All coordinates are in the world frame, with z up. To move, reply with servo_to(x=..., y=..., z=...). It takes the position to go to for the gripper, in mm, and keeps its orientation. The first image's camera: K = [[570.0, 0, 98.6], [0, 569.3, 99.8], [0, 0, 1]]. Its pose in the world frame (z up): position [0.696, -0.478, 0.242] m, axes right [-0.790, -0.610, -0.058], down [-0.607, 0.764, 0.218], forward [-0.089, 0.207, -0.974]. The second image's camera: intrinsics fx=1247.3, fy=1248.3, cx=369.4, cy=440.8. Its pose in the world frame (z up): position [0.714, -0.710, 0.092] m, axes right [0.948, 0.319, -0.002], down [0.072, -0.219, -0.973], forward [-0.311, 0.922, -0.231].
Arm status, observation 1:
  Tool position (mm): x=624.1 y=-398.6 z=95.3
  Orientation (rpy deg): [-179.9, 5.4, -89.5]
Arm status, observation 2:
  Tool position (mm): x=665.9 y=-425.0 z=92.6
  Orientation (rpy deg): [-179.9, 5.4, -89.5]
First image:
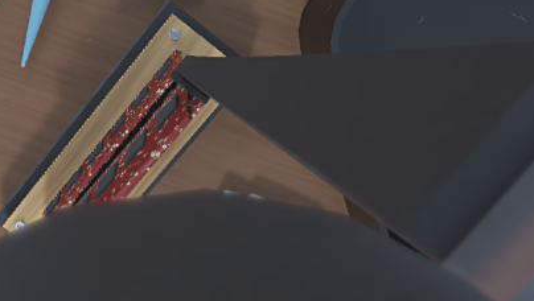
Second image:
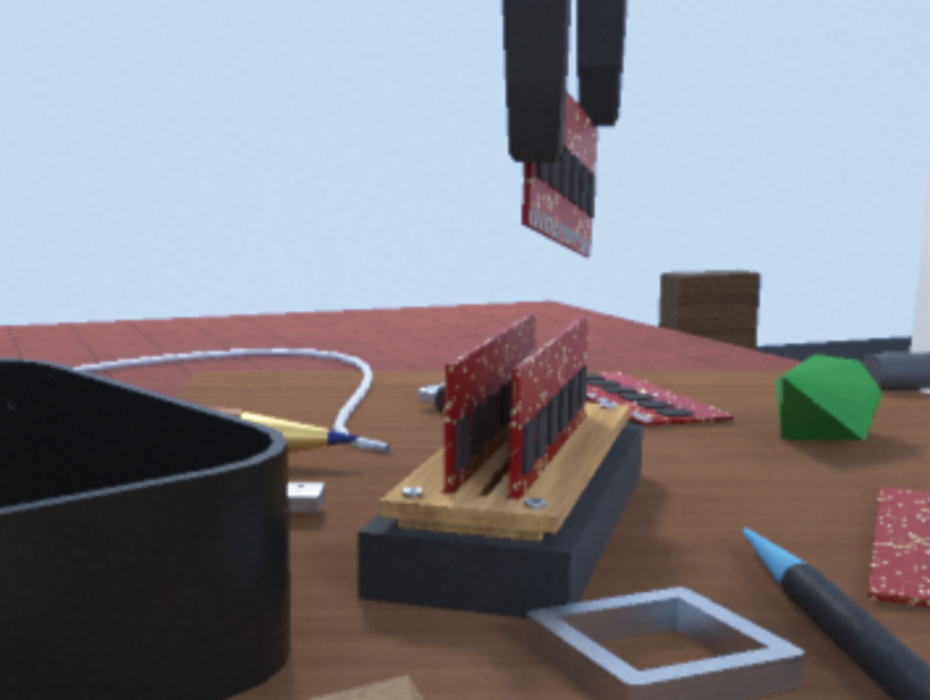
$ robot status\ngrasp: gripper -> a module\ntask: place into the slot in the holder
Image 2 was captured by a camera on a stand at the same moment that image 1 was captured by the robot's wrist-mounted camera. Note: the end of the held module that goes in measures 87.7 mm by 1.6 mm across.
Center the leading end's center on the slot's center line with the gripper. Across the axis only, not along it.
servo_to(x=658.4, y=-424.8, z=92.6)
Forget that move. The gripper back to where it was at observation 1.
servo_to(x=624.1, y=-398.6, z=95.3)
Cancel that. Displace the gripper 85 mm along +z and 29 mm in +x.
servo_to(x=694.9, y=-425.0, z=177.6)
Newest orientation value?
[-179.9, 5.4, -89.5]
